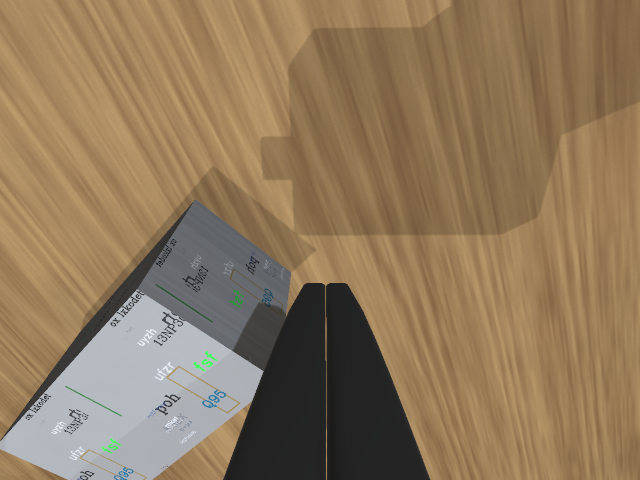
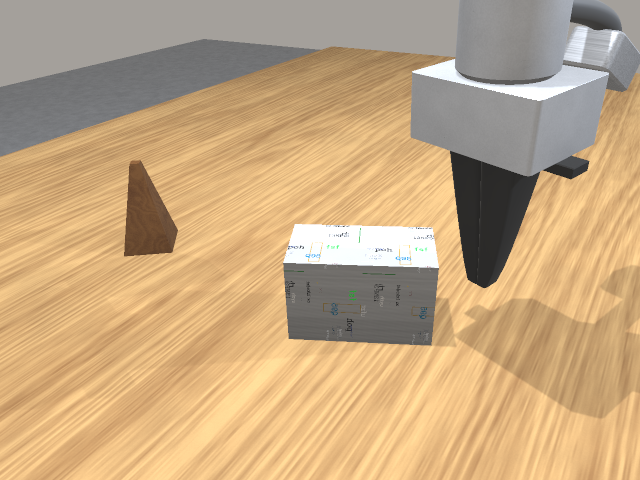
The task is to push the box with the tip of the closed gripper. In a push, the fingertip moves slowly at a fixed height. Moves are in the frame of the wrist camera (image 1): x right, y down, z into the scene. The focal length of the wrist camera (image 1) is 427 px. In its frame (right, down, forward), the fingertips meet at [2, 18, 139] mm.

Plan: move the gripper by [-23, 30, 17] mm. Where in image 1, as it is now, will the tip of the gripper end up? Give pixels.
[262, 373]

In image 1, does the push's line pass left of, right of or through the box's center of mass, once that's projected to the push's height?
Right of it

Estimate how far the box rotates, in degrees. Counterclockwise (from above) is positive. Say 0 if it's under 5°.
-14

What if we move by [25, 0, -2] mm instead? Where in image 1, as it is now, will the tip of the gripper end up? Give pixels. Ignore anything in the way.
[403, 297]

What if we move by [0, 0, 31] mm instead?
[324, 286]

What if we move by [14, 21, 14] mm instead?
[365, 348]

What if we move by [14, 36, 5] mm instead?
[366, 402]

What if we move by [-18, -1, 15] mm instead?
[274, 287]

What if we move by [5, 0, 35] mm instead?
[337, 285]

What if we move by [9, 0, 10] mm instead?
[351, 292]

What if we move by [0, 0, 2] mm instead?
[324, 296]
